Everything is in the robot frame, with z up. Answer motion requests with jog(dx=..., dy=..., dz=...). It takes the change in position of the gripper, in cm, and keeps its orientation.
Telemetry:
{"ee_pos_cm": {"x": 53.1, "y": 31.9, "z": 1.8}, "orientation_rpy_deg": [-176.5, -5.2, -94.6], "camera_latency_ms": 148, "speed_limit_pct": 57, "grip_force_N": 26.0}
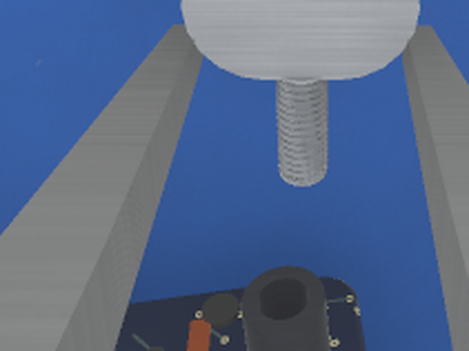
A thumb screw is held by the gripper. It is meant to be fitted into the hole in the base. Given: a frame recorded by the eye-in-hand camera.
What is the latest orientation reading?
[-176.5, -5.2, -94.6]
